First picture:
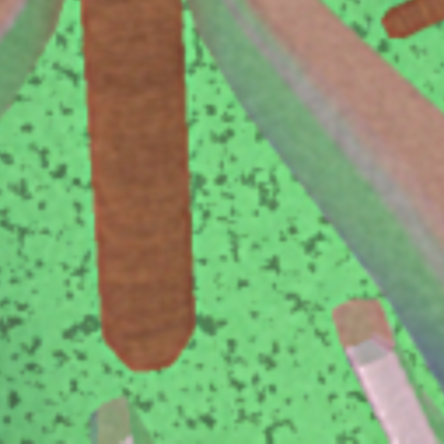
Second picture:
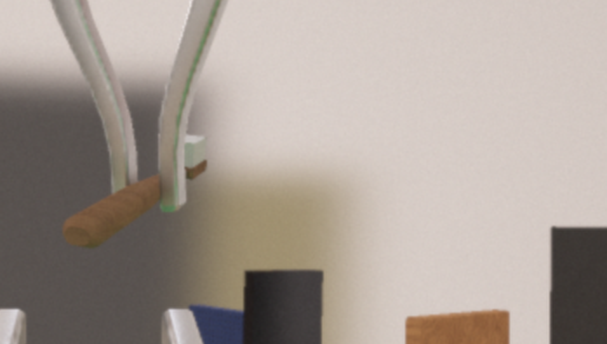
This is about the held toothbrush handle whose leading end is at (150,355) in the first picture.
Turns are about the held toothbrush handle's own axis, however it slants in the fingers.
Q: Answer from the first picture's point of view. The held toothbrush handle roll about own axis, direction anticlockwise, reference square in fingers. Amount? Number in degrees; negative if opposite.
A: 9
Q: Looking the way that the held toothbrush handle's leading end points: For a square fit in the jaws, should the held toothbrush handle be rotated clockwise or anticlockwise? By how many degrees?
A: 9° clockwise
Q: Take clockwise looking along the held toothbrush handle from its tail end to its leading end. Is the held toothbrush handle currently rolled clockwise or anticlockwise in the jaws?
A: anticlockwise
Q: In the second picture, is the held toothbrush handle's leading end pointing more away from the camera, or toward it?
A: toward
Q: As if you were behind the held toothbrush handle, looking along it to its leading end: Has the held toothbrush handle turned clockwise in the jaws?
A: no
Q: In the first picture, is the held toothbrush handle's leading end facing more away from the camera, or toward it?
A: away
